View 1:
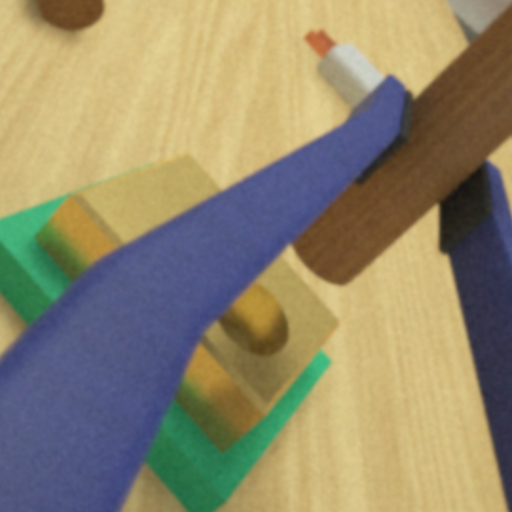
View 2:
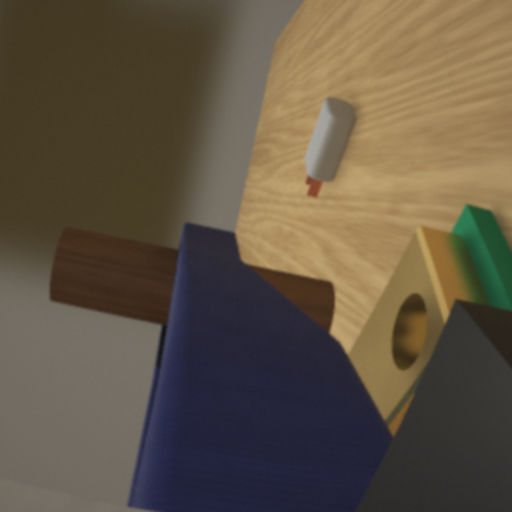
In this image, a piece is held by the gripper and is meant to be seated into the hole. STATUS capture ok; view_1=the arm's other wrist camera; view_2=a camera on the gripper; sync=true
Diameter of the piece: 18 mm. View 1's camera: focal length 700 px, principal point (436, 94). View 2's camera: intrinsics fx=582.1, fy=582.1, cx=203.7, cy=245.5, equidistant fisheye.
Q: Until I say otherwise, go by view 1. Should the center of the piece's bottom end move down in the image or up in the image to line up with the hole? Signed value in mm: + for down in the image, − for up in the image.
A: -0.2
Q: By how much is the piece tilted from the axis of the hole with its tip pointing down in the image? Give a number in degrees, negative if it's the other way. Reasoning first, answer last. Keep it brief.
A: Tip at (322, 249)
50 mm back along its center line: (497, 84)
If it were straight, that would be at (496, 83)
The difference has a component of 1.1 px down in the image
At about 5.39 px/mm, that's 1.1 / 5.39 = 0.2 mm
Its back end leans asin(0.2 / 50) = 0° that way
Answer: 0
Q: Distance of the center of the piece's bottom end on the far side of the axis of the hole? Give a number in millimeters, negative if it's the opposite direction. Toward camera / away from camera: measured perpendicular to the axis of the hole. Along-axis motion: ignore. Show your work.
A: View 1: tip at (322, 249), hole at (252, 314)
View 2: tip at (321, 317), hole at (408, 331)
Let g be the gap along the axis, d the offset away from view 1's camera, and s the offset downward in view 1
s ≈ 0.2 mm
In view 1 it looks 18.2 mm out along the axis: 0.79 g + 0.61 d = 18.2
In view 2 it looks 0.5 mm across the axis (down is positive): -0.67 d - 0.74 s = 0.5
Solving: g = 23.8 mm, d = -1.0 mm
Answer: -1.0
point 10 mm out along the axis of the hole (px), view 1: (281, 286)
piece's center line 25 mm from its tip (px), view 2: (220, 297)
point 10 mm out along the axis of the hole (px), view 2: (372, 325)
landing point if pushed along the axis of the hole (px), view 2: (409, 333)
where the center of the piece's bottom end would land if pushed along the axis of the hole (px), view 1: (250, 317)
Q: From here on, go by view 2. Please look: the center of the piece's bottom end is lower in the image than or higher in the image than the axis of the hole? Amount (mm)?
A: 0.5 mm lower
